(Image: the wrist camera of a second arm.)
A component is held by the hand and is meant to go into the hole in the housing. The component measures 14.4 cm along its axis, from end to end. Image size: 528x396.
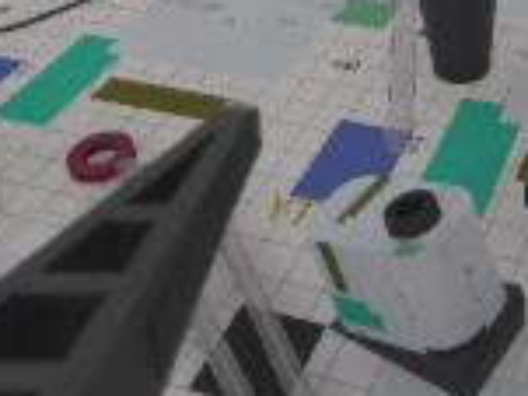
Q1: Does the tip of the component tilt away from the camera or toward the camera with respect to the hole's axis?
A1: Toward
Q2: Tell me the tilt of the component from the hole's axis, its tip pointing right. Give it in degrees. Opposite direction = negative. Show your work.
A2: Tip at (399, 149)
30 mm back along its center line: (403, 44)
If it were straight, that would be at (364, 55)
The difference has a component of 41.0 px right
At about 3.71 px/mm, that's 41.0 / 3.71 = 11.1 mm
Its tail end leans asin(11.1 / 30) = 22° that way, so its tip points left
Answer: -22
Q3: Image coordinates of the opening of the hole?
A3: (409, 206)
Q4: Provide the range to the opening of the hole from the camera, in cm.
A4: 28.5 cm
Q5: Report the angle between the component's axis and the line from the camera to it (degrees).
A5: 69 degrees
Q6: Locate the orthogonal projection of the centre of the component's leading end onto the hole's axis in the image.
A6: (386, 147)
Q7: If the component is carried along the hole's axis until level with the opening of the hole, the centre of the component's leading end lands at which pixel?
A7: (422, 209)
